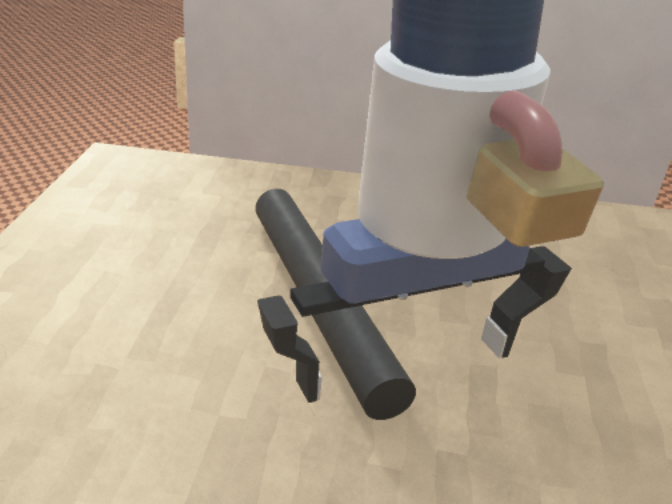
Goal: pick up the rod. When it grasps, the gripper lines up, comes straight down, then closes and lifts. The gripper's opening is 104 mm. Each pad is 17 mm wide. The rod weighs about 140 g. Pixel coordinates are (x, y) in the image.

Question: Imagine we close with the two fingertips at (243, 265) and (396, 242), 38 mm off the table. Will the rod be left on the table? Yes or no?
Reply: Yes
